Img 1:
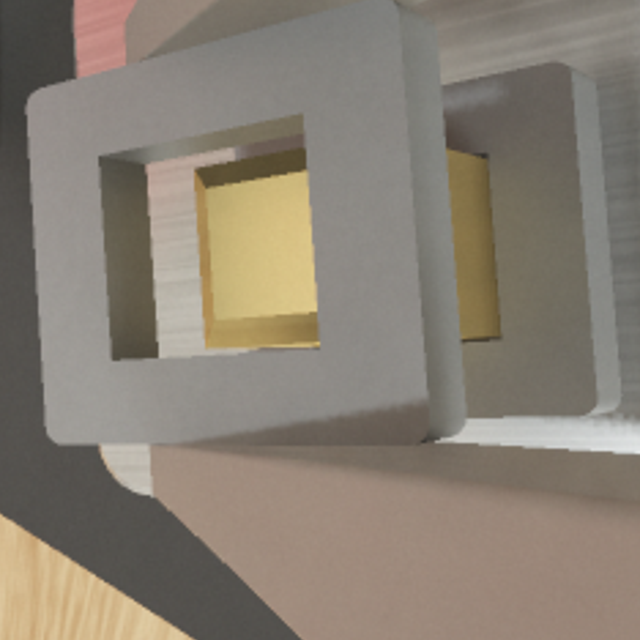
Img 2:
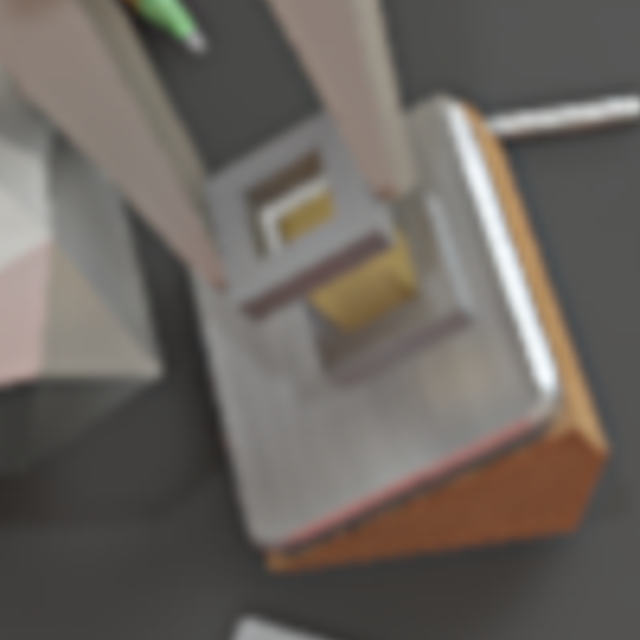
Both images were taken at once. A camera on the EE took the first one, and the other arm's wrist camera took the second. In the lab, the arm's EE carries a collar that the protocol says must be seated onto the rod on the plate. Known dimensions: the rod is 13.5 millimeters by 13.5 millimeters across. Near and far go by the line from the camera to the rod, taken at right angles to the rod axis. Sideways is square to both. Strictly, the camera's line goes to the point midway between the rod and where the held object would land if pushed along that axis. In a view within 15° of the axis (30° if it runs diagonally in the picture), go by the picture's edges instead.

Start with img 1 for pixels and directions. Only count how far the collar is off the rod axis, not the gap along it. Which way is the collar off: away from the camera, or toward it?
away

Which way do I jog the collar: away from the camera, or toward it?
toward

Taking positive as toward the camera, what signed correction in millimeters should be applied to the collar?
+1.0 mm
